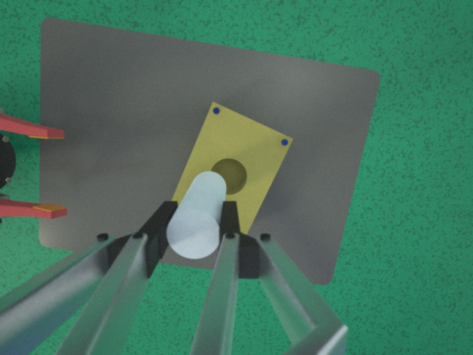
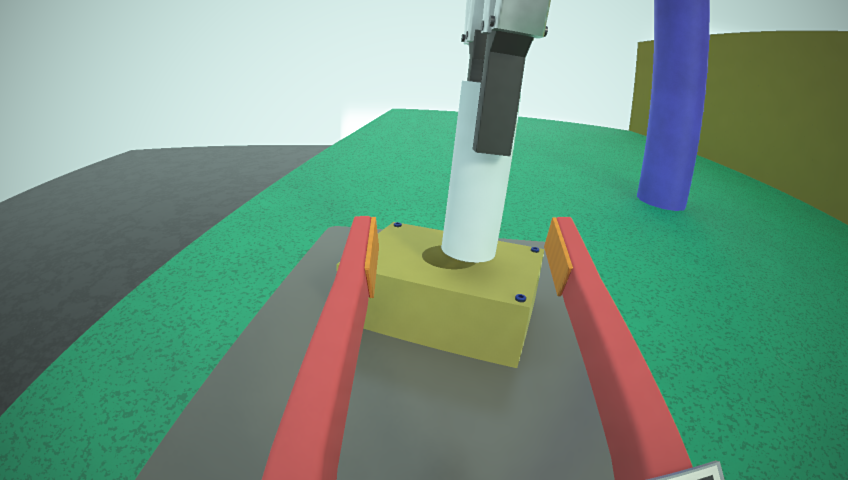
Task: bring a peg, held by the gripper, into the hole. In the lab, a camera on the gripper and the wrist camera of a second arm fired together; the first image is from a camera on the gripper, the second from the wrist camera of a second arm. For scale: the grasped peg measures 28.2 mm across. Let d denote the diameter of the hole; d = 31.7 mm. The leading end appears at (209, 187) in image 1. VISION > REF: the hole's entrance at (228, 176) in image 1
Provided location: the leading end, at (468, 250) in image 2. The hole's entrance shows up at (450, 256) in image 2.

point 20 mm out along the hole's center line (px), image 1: (227, 181)
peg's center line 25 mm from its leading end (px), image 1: (205, 197)
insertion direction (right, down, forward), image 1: [0.00, -0.20, 0.98]
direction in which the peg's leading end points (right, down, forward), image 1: [0.00, -0.25, 0.97]
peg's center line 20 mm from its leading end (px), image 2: (474, 213)
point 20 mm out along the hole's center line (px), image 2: (452, 223)
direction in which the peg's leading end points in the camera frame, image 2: [-0.10, 0.92, 0.38]
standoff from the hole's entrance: 11.0 mm
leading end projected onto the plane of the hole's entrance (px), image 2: (466, 269)
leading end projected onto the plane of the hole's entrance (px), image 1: (210, 184)

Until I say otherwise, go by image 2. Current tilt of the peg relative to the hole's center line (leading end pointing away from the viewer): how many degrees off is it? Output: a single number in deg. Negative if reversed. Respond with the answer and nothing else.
-0.5

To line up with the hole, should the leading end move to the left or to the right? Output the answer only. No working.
left

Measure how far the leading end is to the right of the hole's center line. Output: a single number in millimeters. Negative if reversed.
9.6

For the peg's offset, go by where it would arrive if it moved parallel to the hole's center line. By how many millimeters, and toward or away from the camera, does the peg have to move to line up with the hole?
14.1 mm away from the camera.

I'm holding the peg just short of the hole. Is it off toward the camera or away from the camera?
It's off toward the camera.

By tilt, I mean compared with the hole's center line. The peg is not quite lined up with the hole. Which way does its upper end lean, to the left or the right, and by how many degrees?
To the right, 3.2°

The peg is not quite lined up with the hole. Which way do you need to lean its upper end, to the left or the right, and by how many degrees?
To the left, 3.2°
